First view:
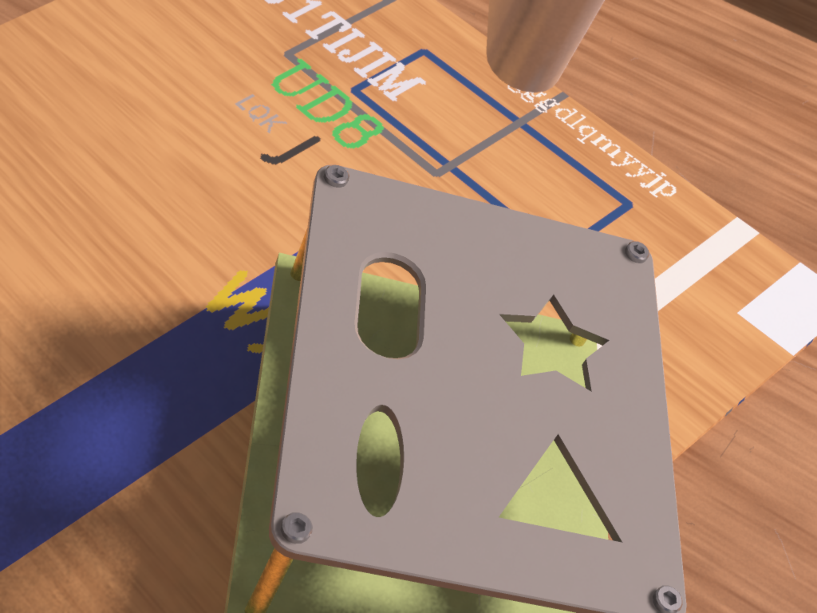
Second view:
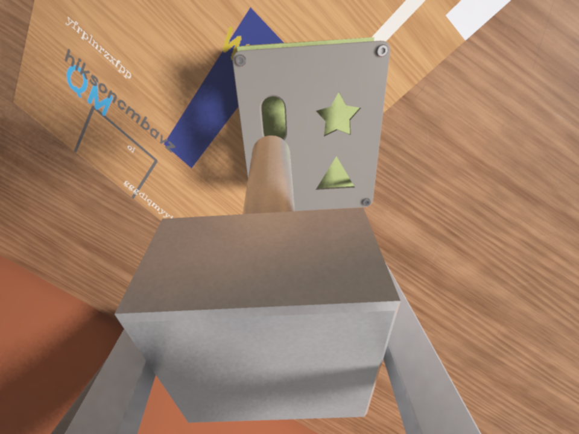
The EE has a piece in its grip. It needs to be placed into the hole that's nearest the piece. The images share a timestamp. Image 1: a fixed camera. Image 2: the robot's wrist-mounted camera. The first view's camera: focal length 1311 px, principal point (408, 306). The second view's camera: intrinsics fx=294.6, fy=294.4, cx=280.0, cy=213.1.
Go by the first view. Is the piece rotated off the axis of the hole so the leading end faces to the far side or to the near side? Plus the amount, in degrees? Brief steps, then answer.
If it were straight, the piece would be seen about 54° from end-on
It's seen about 49° from end-on
Its back end leans 54 - 49 = 5° to the near side, so its leading end points to the far side
Answer: 5° to the far side
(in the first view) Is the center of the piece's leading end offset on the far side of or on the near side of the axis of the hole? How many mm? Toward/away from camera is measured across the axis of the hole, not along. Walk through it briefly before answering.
The first view: leading end at (523, 34), hole at (391, 304)
The second view: leading end at (272, 170), hole at (273, 121)
Let g be the gap along the axis, d the offset away from the first view's camera, and s the offset to the right in the first view
s ≈ 0.3 mm
In the first view it looks 61.5 mm out along the axis: 0.66 g + 0.75 d = 61.5
In the second view it looks 20.6 mm out along the axis: 0.24 g - 0.96 d + 0.17 s = 20.6
Solving: g = 91.5 mm, d = 1.5 mm
Answer: 1.5 mm to the far side
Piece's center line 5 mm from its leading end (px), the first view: (531, 17)
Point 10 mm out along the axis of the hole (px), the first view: (402, 280)
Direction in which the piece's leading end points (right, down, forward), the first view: [-0.29, 0.51, 0.81]
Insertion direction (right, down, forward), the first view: [-0.30, 0.60, 0.75]
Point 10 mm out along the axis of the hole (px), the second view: (273, 124)
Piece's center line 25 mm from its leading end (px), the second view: (271, 203)
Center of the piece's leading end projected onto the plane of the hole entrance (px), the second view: (274, 119)
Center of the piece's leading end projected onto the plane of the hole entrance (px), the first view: (393, 301)
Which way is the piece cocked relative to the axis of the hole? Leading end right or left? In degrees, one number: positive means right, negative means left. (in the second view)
0
